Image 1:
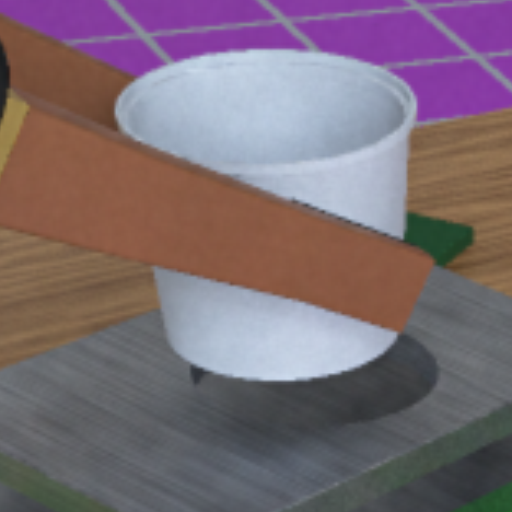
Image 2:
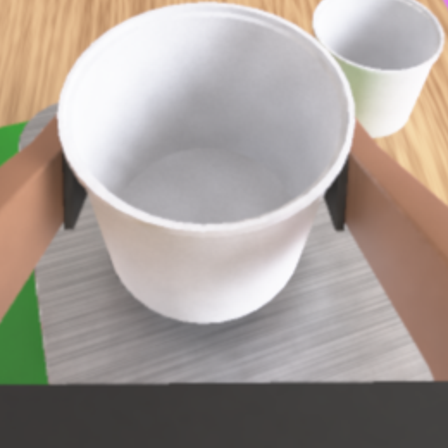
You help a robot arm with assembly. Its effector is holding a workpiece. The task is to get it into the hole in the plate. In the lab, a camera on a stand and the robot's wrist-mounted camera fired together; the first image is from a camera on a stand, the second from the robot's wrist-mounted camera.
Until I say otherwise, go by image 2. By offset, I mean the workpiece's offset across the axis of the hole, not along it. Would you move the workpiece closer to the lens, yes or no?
No
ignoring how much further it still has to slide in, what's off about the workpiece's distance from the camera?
it's too close
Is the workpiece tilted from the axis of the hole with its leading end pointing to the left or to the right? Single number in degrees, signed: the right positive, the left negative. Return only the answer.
0
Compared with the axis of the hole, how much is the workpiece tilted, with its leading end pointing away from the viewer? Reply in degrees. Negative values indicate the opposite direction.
3
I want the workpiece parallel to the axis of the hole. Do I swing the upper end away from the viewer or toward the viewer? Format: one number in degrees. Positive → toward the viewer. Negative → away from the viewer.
-3
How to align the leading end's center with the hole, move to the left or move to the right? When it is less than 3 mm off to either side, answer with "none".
none
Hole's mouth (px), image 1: [315, 368]
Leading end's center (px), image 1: [283, 326]
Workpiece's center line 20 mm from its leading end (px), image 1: [277, 239]
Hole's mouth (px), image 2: [205, 226]
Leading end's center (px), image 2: [206, 225]
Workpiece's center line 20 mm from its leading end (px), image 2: [206, 180]
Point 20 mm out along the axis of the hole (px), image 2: [206, 182]
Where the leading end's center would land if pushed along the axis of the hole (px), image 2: [205, 250]
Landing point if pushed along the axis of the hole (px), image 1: [285, 375]
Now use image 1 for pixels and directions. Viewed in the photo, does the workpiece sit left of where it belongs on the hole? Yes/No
Yes
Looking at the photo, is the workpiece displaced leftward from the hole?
Yes
